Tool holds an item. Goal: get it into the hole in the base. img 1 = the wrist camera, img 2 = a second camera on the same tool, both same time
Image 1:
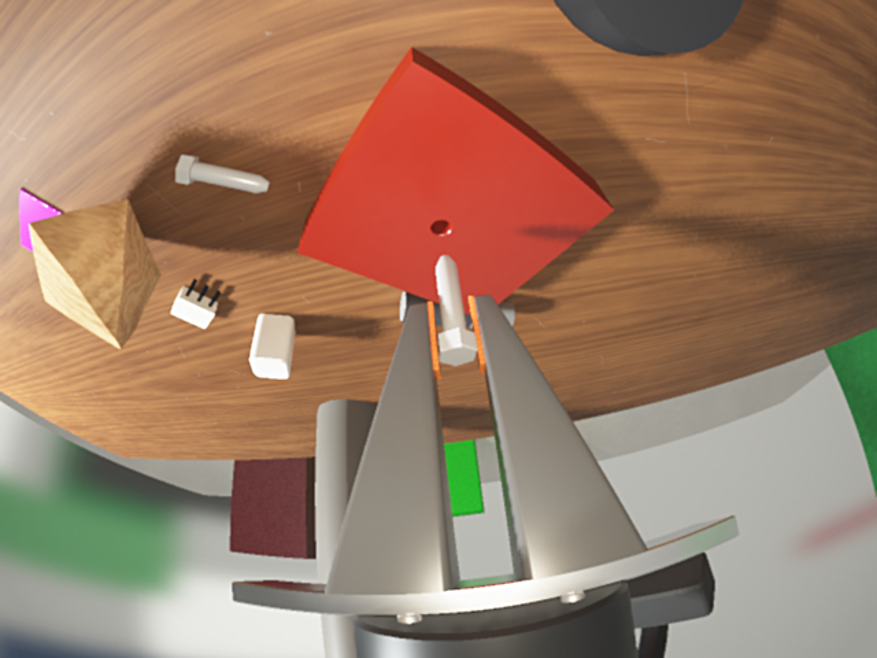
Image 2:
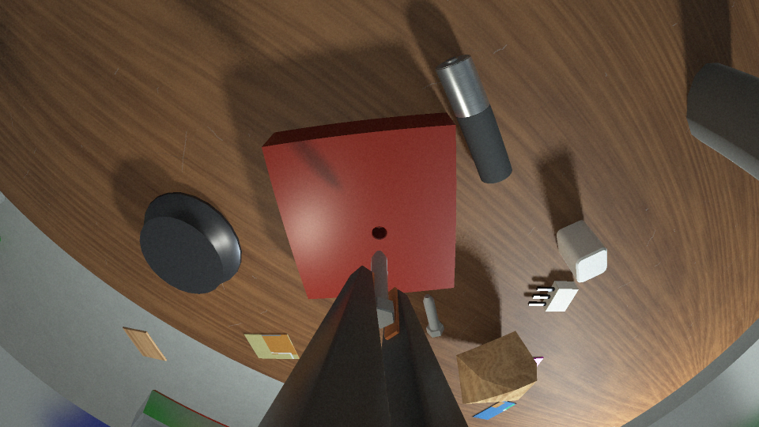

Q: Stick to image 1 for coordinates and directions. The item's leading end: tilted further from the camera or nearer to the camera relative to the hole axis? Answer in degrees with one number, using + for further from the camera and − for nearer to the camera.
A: 0.0
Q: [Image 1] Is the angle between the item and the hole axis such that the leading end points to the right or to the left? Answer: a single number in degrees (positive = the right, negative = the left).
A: 0.2
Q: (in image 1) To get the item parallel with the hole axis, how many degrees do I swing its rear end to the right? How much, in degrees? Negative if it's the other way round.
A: 0.2
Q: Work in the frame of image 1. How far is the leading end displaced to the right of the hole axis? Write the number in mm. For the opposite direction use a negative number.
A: 0.1
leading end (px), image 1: (445, 258)
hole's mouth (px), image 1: (441, 228)
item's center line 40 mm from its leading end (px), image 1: (457, 352)
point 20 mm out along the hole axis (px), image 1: (445, 263)
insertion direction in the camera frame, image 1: [-0.10, -0.83, 0.55]
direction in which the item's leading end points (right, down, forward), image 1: [-0.10, -0.83, 0.55]
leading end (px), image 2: (379, 253)
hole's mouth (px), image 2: (379, 232)
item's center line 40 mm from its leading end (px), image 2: (379, 316)
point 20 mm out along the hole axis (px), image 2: (379, 256)
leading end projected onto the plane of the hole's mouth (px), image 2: (379, 232)
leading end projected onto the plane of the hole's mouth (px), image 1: (441, 227)
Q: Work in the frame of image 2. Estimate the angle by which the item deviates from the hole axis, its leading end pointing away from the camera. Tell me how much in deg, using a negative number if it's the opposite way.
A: -0.1
